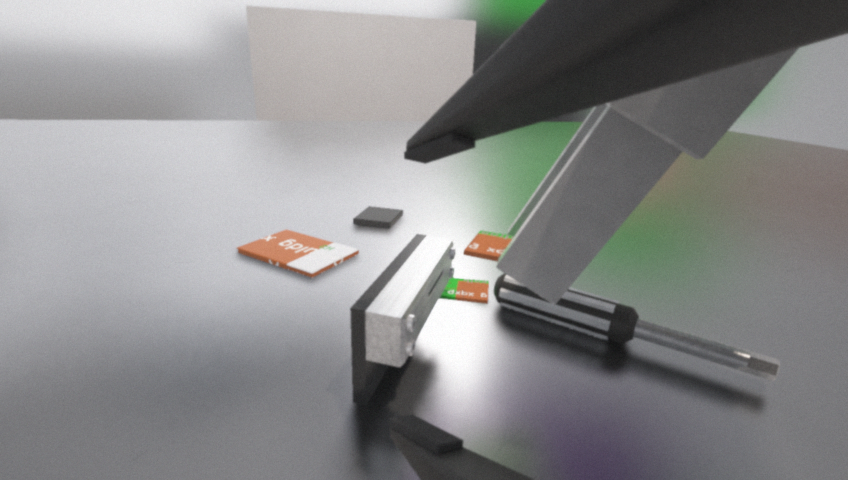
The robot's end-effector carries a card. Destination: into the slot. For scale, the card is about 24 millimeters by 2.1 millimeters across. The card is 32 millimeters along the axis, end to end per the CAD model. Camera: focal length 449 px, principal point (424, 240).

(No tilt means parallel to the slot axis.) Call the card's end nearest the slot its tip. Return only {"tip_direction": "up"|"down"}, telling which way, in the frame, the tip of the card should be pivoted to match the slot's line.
{"tip_direction": "down"}
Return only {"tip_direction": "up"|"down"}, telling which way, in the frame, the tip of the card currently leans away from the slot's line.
{"tip_direction": "up"}
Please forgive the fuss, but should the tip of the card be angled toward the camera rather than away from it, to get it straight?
Yes
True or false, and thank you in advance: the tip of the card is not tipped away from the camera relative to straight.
False
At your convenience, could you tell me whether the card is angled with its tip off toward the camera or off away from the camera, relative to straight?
Away
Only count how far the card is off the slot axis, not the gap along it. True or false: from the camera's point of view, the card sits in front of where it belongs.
True
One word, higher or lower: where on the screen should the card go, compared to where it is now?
lower
